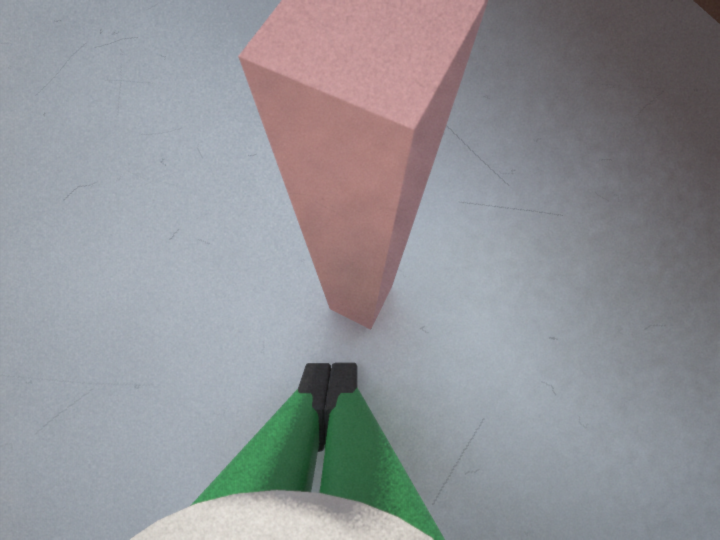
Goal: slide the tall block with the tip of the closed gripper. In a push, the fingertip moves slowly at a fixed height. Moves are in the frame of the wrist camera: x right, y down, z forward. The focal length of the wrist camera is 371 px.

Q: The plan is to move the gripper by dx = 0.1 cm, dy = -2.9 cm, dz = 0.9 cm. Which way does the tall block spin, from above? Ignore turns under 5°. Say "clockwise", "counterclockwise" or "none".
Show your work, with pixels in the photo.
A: The push goes from (331, 380) to (335, 301).
In the photo, it goes mostly up.
The center of mass is at (363, 243). Projected to the push's height, it's at (361, 294).
The push's line passes left of the center of mass.
Pushing up, left of the center of mass, turns it clockwise.
Answer: clockwise
